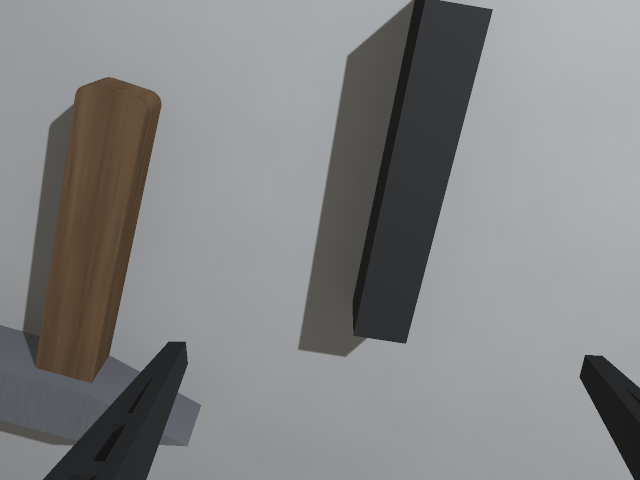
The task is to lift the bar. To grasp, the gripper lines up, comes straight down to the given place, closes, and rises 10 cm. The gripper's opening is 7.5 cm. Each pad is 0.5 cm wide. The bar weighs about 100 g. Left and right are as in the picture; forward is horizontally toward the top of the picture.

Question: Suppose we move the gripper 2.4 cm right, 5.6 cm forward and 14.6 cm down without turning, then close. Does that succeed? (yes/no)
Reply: yes

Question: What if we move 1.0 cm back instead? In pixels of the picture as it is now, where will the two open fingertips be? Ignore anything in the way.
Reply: (191, 394) and (572, 408)

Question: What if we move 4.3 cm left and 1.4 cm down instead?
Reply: (4, 311) and (350, 322)

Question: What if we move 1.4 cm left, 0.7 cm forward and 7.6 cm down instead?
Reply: (200, 192) and (442, 198)

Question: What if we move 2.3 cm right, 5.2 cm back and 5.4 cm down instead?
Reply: (318, 392) and (559, 400)
